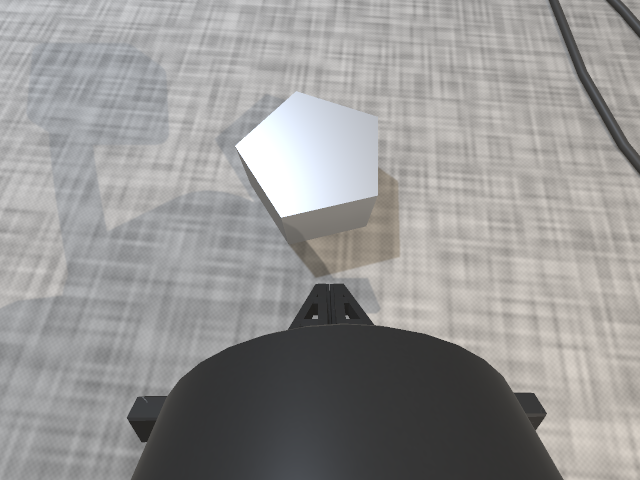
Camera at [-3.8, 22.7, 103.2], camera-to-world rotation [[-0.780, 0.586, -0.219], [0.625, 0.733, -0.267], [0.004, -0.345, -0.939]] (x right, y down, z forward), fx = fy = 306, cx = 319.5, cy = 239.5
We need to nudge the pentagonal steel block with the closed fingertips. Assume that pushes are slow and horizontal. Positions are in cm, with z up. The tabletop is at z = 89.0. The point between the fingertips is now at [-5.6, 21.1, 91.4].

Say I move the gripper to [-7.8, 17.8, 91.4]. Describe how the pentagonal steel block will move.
It slides along with almost no turn.

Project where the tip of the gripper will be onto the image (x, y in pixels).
[320, 197]

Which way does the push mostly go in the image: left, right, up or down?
up

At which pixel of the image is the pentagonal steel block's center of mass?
[314, 171]

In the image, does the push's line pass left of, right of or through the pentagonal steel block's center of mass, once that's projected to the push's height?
Through it

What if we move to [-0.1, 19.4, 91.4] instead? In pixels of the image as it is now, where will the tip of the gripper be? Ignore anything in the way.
[181, 344]

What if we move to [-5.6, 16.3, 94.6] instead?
[240, 156]

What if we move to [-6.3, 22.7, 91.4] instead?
[370, 306]
